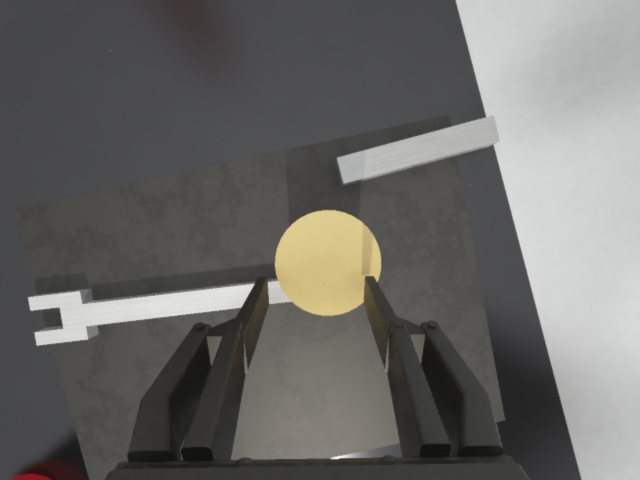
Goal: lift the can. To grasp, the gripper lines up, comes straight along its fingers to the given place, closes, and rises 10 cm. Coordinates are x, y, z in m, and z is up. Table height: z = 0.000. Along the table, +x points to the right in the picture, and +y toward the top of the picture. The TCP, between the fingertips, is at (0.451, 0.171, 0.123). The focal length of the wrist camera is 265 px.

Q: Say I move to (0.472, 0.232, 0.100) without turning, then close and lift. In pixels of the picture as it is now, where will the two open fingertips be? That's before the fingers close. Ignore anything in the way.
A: (301, 199) and (386, 199)

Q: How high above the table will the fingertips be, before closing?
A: 0.100 m

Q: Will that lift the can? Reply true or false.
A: false

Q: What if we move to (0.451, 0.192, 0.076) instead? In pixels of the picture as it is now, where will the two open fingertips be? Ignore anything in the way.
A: (278, 251) and (353, 251)

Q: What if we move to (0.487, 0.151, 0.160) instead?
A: (326, 347) and (446, 346)

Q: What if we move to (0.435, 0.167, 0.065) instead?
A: (261, 279) and (333, 278)

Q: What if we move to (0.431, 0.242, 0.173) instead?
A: (201, 161) and (340, 161)
